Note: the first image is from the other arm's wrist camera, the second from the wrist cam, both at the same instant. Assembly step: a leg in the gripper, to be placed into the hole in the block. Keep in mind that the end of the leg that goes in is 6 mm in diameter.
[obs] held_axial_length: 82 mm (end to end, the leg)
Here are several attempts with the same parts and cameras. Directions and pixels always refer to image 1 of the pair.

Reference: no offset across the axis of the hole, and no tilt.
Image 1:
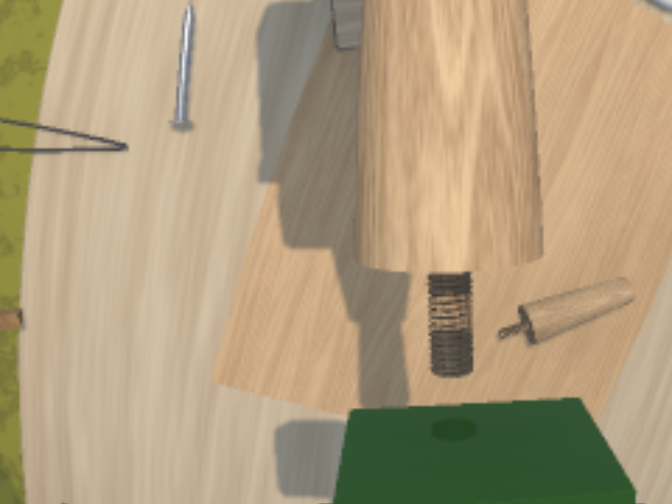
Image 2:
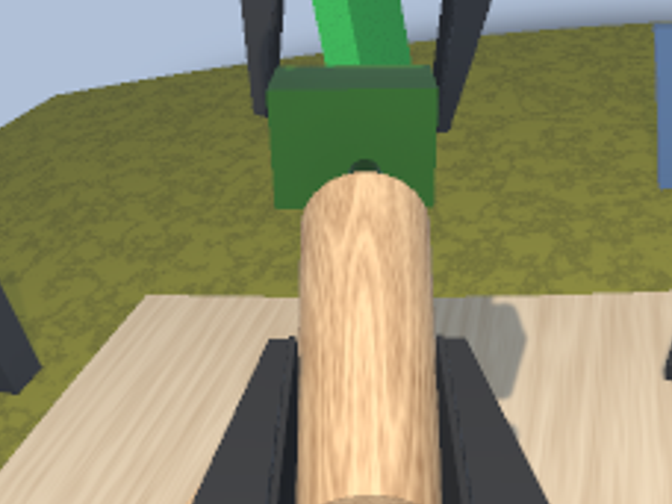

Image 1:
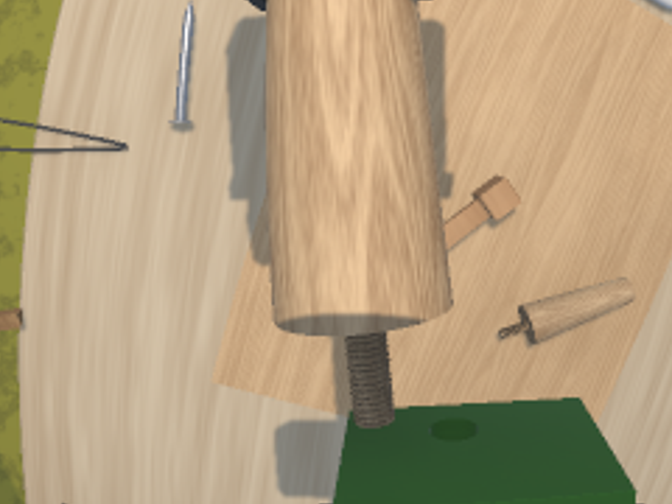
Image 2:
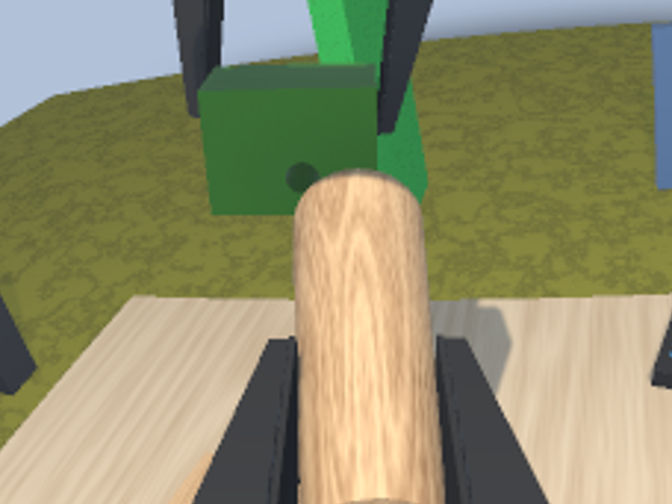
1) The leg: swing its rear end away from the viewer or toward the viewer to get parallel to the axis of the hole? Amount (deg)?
1 deg toward
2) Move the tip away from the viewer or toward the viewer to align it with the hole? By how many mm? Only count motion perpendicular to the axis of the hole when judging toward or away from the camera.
1.7 mm toward
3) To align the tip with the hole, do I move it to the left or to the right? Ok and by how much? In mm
11.0 mm right
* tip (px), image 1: x=374, y=419
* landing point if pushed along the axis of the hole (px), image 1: x=375, y=428
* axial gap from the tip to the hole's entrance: 1.4 mm

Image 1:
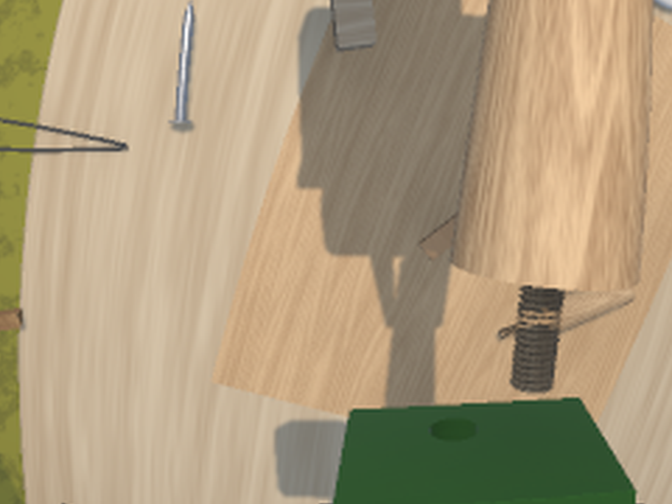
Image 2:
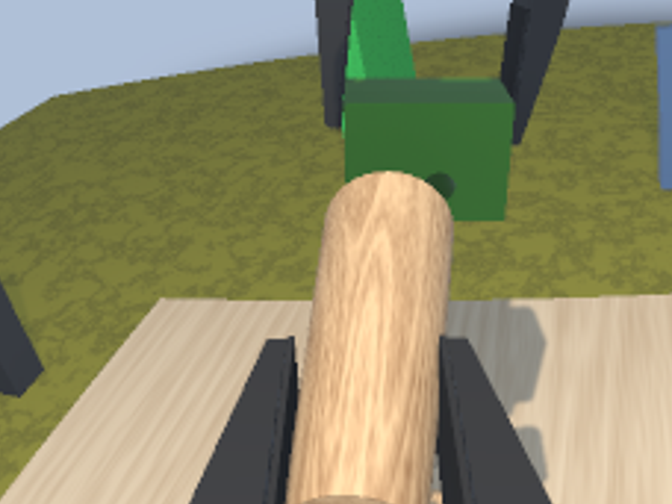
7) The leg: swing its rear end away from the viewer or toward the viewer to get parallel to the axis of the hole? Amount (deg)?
1 deg toward
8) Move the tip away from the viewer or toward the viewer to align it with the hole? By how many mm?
1.5 mm away
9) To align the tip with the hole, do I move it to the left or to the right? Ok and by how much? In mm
10.5 mm left
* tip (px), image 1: x=531, y=385
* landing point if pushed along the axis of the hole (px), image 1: x=530, y=433
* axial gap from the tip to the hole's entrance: 7.1 mm

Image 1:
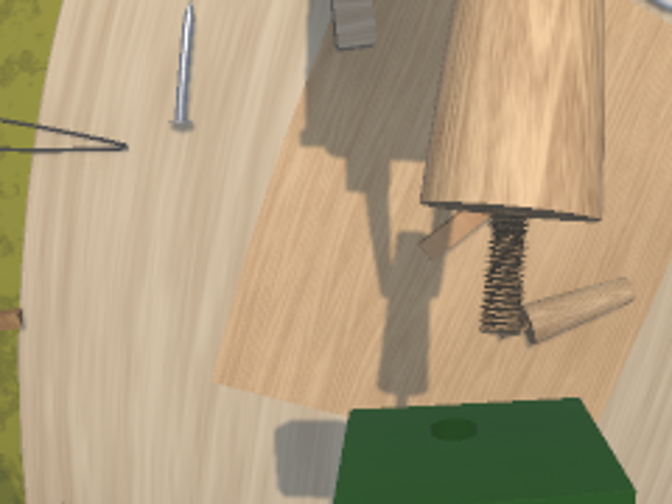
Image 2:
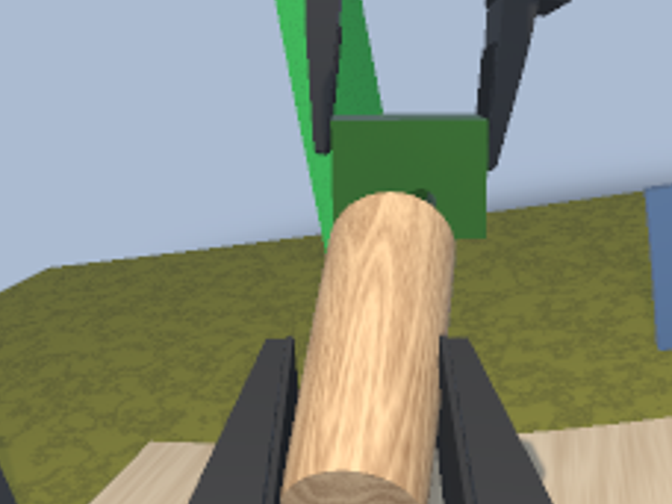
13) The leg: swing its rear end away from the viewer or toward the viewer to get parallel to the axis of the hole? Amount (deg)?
10 deg toward
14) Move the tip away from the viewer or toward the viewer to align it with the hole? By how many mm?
0.7 mm toward
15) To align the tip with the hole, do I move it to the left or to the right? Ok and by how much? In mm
6.4 mm left
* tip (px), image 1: x=499, y=332
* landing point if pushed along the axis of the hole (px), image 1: x=499, y=426
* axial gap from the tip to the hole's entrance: 13.8 mm

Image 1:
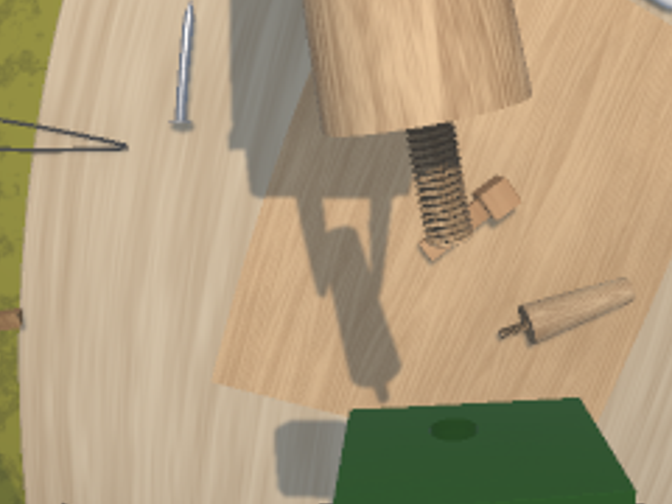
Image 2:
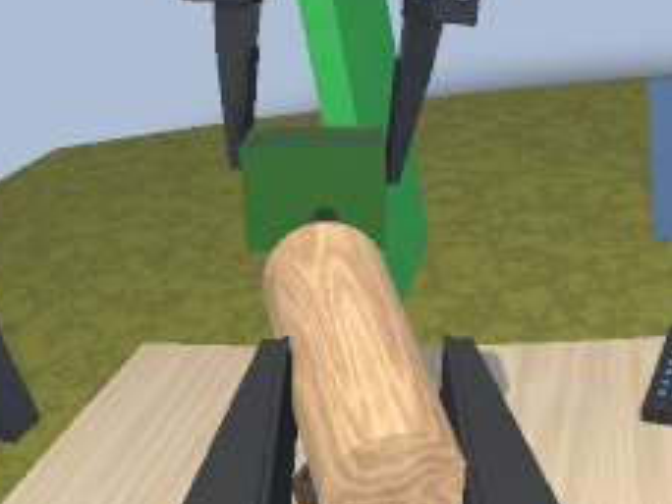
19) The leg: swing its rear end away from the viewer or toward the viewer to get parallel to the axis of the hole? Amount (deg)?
10 deg away
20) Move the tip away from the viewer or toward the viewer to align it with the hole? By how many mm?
3.5 mm away
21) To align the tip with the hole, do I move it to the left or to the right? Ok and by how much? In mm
0.2 mm left
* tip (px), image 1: x=450, y=238
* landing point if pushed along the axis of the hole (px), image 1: x=455, y=440
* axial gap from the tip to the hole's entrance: 27.2 mm
